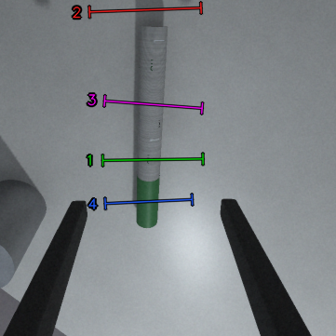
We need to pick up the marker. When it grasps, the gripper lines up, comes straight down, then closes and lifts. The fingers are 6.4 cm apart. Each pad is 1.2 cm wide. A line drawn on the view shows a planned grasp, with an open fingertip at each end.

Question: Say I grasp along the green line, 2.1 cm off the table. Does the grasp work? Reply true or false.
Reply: false
